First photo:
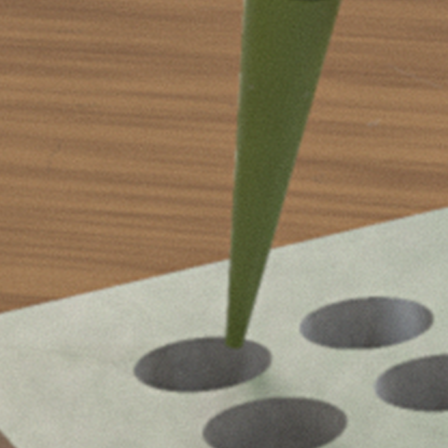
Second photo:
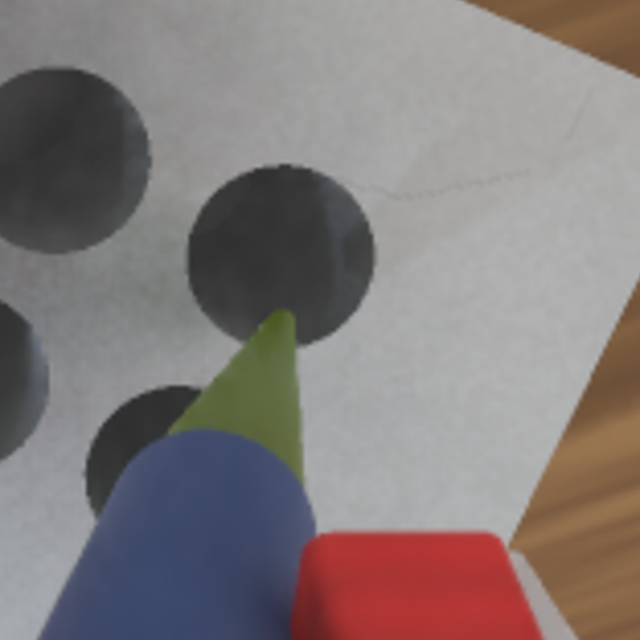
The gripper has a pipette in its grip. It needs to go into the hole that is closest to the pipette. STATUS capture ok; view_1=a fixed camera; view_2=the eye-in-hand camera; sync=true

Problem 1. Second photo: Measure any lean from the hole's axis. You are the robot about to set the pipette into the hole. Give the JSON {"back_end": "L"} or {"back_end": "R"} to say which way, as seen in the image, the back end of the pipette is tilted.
{"back_end": "L"}

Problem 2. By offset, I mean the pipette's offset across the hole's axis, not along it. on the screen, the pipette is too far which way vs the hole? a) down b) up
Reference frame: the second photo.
a
